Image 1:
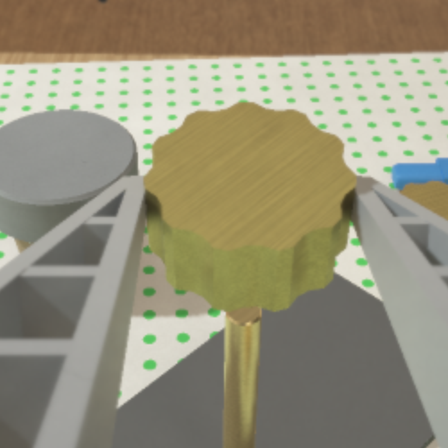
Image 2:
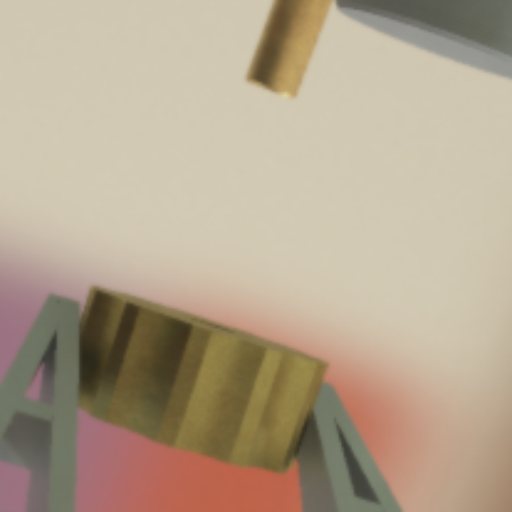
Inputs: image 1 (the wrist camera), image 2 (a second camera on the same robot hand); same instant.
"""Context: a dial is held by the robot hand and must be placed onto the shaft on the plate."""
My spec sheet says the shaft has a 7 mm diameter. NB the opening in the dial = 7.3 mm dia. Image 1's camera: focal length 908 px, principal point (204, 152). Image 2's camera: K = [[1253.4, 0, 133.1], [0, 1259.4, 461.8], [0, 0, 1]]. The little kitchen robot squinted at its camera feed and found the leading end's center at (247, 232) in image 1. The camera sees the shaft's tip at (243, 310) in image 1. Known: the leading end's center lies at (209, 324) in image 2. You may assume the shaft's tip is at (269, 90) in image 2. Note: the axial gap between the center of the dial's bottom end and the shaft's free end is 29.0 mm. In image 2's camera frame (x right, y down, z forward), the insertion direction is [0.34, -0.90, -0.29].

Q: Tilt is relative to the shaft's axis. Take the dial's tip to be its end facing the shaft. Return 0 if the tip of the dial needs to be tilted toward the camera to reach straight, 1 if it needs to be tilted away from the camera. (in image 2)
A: 0

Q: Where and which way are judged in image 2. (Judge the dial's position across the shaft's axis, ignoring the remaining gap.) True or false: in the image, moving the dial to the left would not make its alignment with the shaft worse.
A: True

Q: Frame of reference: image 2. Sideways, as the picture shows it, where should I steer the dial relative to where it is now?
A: Further left

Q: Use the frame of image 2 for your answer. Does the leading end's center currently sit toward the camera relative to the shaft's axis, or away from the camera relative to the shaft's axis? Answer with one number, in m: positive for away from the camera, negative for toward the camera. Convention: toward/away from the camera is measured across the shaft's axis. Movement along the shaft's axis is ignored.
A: -0.0105

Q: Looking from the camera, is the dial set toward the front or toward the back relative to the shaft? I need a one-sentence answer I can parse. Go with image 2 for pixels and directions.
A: It is set toward the front.

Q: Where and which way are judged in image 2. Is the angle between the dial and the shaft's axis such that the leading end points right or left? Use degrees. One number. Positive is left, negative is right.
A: 3

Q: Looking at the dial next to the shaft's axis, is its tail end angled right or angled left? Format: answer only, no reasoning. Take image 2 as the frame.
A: right
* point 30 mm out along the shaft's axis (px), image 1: (248, 186)
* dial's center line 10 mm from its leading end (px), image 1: (248, 189)
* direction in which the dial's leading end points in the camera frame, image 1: [0.01, 0.72, 0.69]
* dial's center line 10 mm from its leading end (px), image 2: (184, 399)
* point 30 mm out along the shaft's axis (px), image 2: (187, 309)
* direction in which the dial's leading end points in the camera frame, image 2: [0.31, -0.94, -0.16]
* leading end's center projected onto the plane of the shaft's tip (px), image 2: (294, 99)
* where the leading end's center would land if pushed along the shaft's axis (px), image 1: (242, 354)

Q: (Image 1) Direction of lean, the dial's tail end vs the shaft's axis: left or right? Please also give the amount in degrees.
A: 0°
